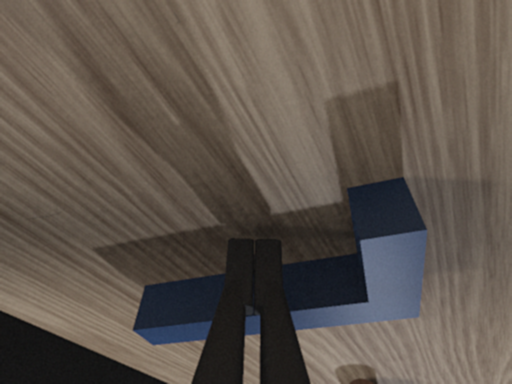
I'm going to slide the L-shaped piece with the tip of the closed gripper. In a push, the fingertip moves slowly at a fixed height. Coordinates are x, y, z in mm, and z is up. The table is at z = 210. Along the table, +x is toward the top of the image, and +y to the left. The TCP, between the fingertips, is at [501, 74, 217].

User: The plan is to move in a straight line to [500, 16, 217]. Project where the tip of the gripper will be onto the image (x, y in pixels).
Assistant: [406, 247]

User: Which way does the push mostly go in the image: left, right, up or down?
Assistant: right

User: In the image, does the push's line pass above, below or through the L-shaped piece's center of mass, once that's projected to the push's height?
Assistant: Above it

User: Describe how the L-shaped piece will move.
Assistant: It slides, and turns clockwise by about 15° (seen from above).

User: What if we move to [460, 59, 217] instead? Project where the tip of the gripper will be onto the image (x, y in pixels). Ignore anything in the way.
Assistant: [286, 296]

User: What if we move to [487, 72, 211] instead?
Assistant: [259, 252]
